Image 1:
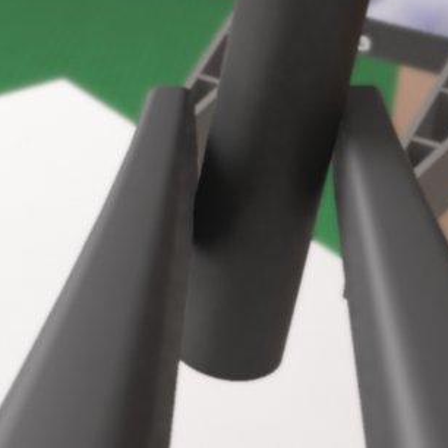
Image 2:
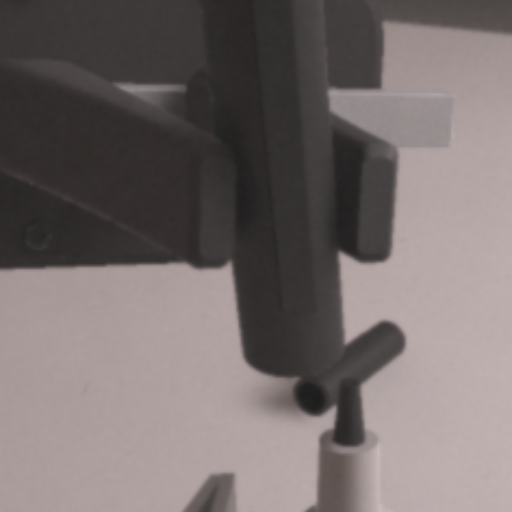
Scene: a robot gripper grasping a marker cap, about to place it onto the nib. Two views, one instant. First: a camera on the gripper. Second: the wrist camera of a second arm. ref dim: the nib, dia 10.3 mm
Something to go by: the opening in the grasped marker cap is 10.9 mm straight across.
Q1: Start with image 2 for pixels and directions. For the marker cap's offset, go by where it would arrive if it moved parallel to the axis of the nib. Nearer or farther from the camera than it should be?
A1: nearer
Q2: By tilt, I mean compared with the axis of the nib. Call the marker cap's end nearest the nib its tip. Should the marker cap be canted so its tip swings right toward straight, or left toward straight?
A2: Left
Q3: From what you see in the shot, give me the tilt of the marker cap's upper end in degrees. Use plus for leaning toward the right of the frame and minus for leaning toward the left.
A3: -3.9°
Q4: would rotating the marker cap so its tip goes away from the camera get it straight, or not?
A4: no
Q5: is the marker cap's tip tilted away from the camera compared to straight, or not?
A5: yes
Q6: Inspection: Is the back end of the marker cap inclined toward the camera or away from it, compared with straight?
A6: The back end is inclined 9.9° toward the camera.
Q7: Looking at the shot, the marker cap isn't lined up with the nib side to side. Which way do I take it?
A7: Right
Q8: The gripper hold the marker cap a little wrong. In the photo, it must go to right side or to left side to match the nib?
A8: Right side
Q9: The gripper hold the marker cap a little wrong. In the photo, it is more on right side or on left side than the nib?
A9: Left side
